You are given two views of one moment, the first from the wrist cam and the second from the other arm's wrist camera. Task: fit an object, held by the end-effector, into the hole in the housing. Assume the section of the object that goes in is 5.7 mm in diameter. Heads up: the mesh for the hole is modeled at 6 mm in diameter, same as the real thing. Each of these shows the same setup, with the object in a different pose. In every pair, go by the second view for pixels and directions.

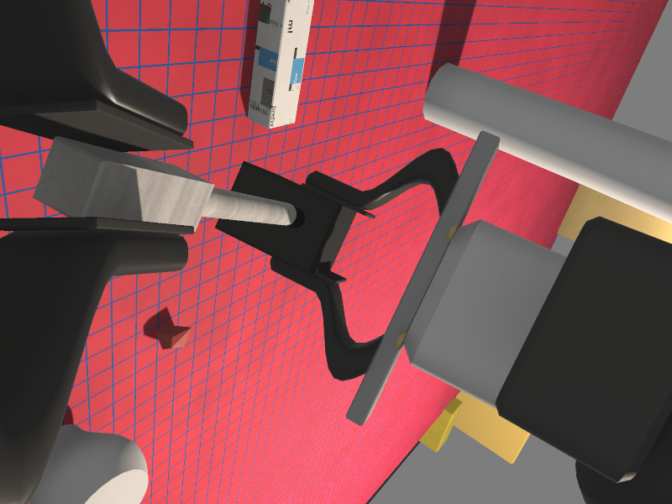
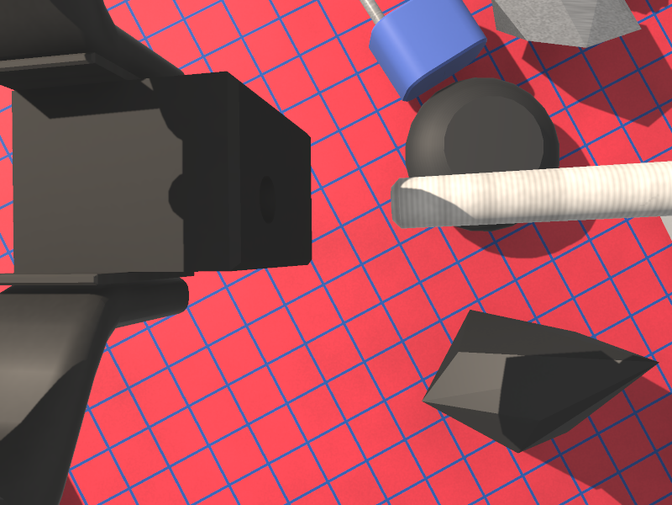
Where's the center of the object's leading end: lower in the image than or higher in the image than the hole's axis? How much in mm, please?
lower, 1.0 mm
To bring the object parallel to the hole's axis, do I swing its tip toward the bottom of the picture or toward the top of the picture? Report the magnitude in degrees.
up, 1°
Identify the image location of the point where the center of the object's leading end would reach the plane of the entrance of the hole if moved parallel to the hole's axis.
(260, 208)
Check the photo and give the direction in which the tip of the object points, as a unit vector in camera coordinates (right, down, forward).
[-0.98, 0.04, 0.17]

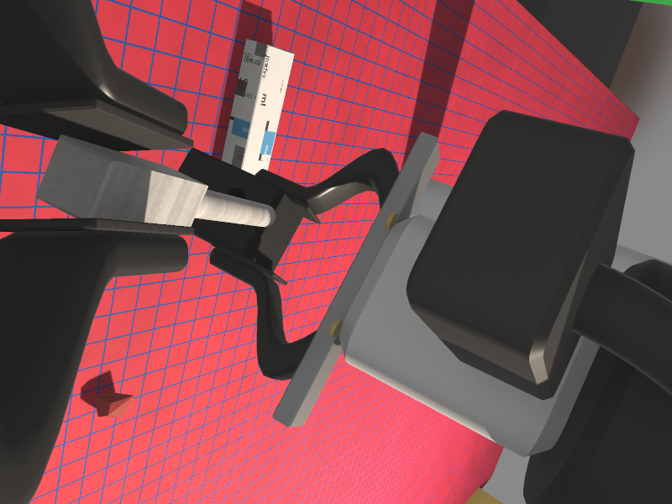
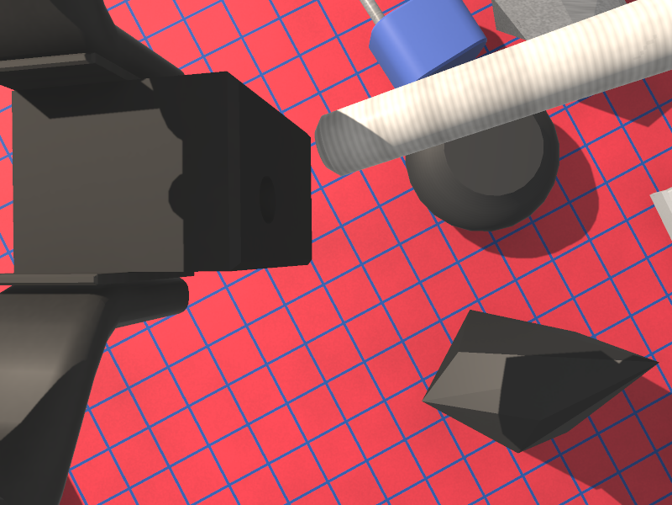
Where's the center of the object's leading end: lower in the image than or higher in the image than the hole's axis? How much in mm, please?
higher, 5.0 mm
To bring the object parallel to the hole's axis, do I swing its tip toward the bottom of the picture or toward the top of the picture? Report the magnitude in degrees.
up, 15°
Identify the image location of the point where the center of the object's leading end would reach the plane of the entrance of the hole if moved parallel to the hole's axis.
(209, 155)
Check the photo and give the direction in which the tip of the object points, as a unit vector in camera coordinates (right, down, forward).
[-0.91, 0.25, 0.32]

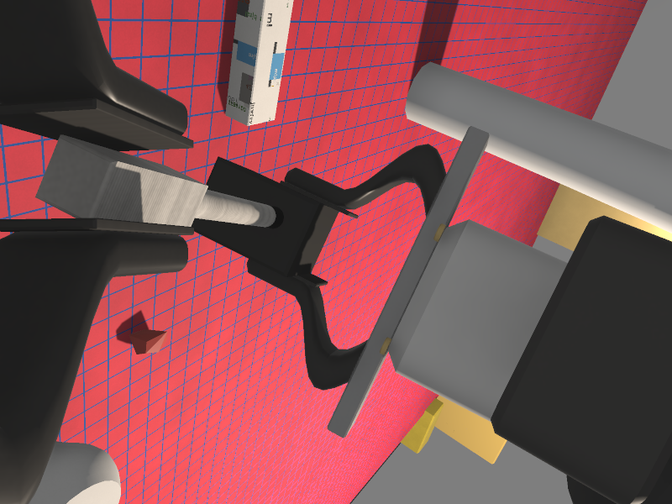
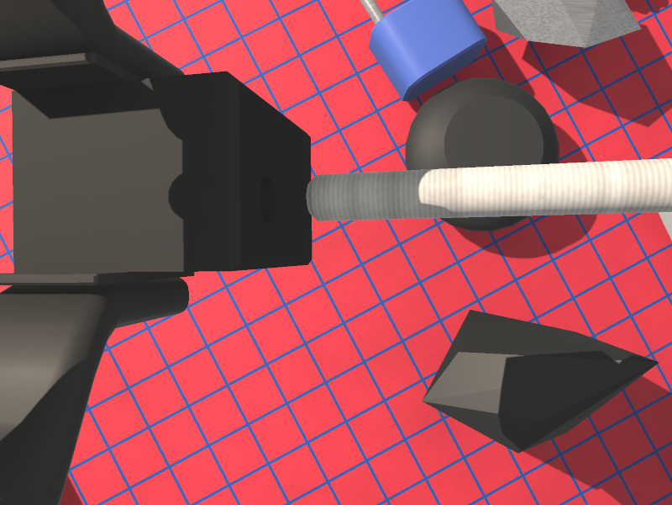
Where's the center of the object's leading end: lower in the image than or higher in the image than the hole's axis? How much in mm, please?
0.0 mm
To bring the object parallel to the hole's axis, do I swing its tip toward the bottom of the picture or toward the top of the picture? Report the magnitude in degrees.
0°
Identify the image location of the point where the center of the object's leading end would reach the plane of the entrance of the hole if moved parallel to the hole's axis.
(267, 199)
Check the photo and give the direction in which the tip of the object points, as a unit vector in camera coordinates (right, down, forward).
[-0.98, 0.01, 0.22]

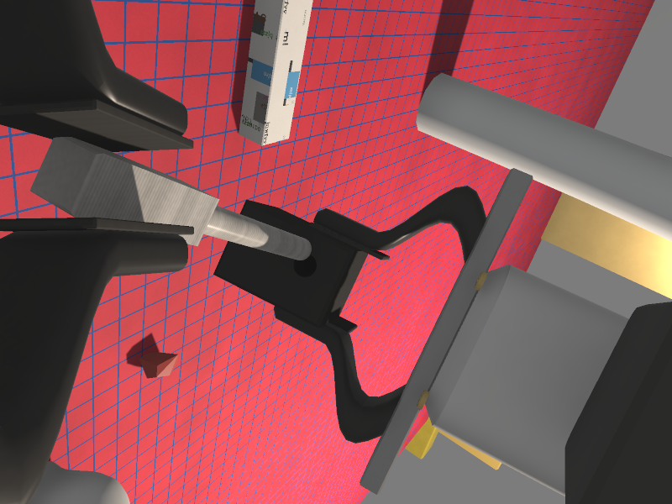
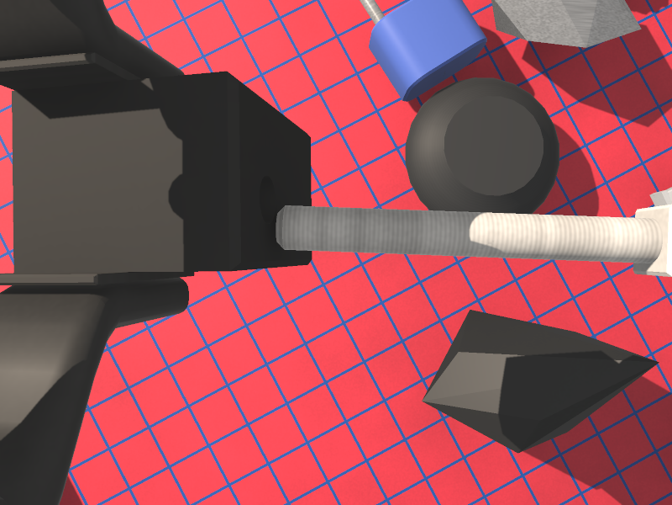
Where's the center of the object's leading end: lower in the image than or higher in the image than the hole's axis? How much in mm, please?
lower, 3.5 mm
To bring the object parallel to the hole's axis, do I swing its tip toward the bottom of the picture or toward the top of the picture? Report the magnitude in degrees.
down, 4°
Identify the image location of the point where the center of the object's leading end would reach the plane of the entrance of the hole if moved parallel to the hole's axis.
(273, 227)
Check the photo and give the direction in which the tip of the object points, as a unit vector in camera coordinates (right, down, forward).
[-1.00, -0.04, 0.02]

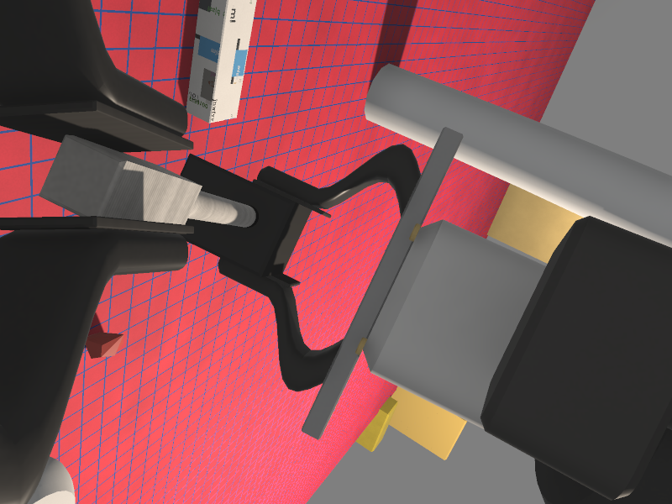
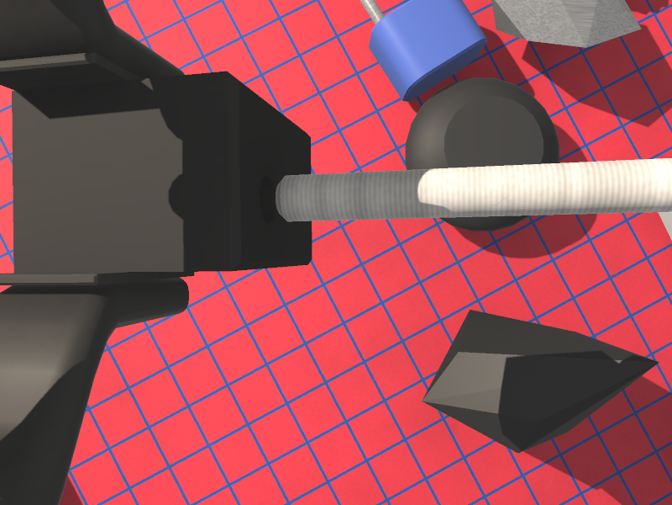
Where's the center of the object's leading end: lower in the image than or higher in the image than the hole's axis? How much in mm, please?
higher, 0.1 mm
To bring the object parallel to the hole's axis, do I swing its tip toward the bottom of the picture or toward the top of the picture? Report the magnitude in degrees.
0°
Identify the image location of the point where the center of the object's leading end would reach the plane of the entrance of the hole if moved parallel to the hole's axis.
(267, 199)
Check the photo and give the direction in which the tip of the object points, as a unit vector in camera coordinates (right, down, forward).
[-0.98, 0.01, 0.22]

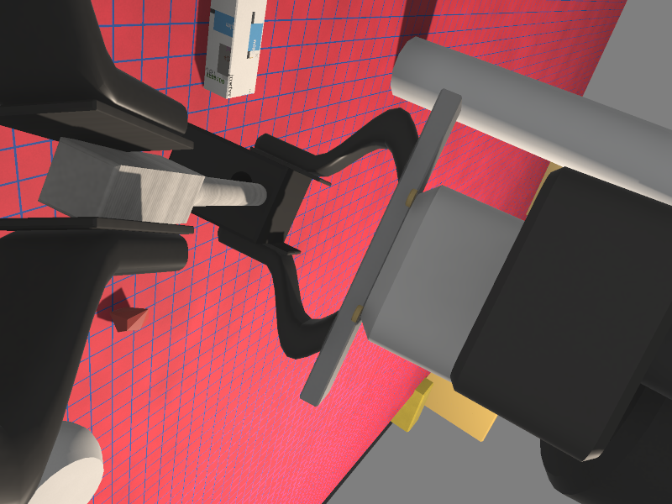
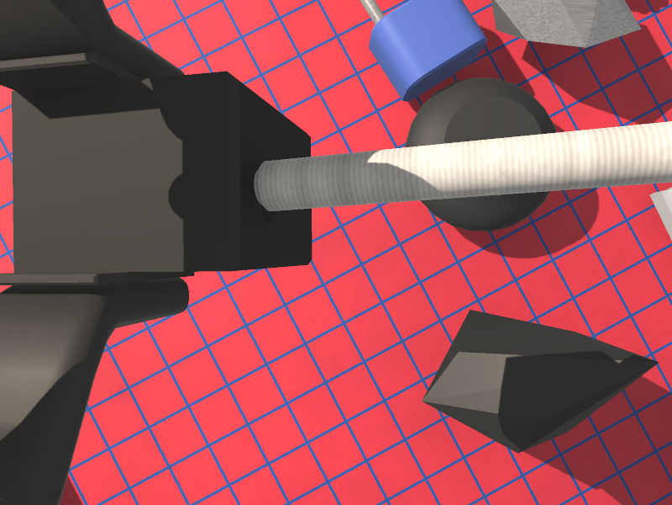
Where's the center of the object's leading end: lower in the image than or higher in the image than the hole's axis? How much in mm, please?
higher, 1.5 mm
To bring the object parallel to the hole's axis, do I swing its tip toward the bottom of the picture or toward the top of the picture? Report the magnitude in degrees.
up, 2°
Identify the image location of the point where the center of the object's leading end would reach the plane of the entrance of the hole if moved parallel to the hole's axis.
(251, 187)
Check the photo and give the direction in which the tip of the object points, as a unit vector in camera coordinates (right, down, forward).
[-0.96, 0.05, 0.26]
